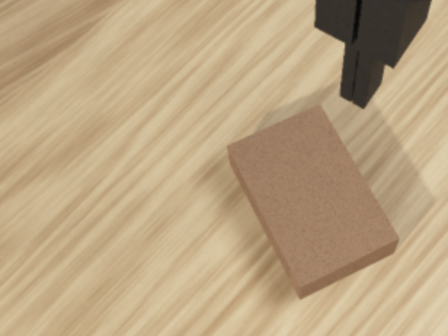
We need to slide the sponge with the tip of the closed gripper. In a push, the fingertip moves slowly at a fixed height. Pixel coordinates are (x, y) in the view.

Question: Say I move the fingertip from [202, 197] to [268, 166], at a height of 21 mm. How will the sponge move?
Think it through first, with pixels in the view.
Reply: In the view, it goes mostly right.
The center of mass is at [310, 199]. Projected to the push's height, it's at [310, 194].
The push's line passes above the center of mass.
Pushing right, above the center of mass, turns it clockwise.
Answer: It slides, and turns clockwise by about 20° (seen from above).
